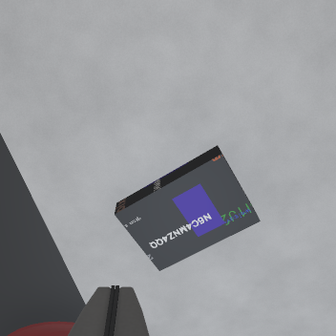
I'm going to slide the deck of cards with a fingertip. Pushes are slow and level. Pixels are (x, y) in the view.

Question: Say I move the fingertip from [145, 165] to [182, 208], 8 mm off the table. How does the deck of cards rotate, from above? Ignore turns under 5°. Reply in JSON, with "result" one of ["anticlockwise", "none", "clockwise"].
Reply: {"result": "none"}
